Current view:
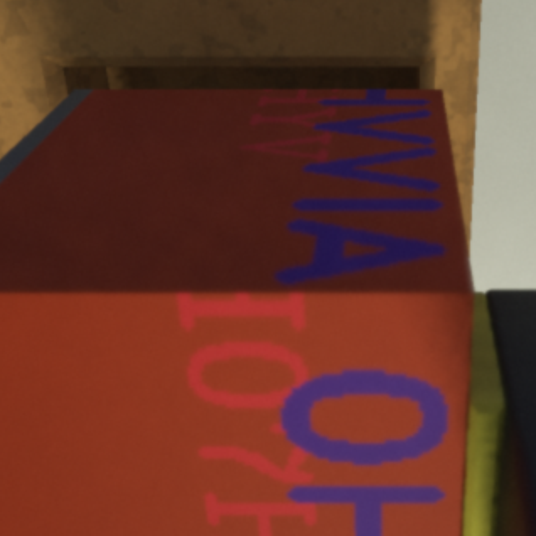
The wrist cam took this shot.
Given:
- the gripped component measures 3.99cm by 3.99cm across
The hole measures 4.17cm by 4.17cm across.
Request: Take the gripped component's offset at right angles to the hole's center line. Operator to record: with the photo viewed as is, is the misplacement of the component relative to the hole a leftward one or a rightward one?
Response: Rightward
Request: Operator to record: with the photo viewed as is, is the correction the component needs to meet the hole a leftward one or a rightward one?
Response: Leftward
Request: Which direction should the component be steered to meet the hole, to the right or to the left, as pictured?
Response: It should be steered to the left.
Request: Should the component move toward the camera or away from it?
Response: away
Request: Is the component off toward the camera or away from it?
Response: toward
